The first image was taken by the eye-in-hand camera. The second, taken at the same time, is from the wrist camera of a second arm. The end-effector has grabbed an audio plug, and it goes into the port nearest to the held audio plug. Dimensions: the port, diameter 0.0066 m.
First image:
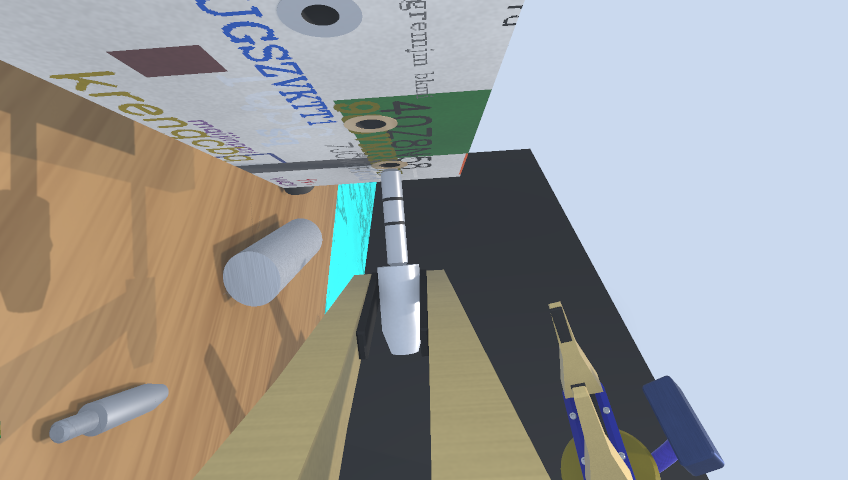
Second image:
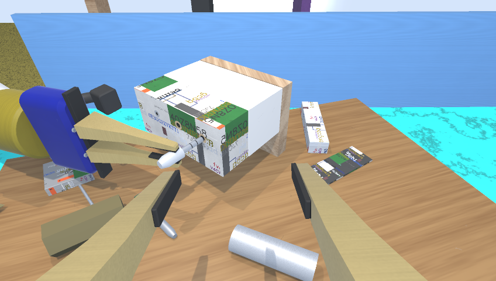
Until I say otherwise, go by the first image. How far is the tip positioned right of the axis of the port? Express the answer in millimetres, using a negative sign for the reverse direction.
+0.2

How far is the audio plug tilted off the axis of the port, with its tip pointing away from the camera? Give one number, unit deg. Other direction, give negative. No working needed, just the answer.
0

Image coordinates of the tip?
x=390, y=169

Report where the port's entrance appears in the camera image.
x=389, y=165

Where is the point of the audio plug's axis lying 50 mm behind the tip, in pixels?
x=403, y=330

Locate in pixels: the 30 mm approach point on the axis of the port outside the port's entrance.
x=395, y=261

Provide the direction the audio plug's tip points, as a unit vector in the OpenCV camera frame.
[-0.08, -1.00, 0.05]

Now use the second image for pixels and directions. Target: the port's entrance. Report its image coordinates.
x=202, y=138

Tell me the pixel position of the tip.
x=202, y=138

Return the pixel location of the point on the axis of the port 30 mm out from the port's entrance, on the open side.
x=181, y=151

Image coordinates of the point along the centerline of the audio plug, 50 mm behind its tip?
x=164, y=161

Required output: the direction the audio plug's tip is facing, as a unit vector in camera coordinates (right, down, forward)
[0.63, -0.46, 0.63]

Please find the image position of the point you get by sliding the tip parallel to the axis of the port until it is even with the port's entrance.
x=202, y=138

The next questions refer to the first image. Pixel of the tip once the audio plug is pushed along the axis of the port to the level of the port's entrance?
x=390, y=165
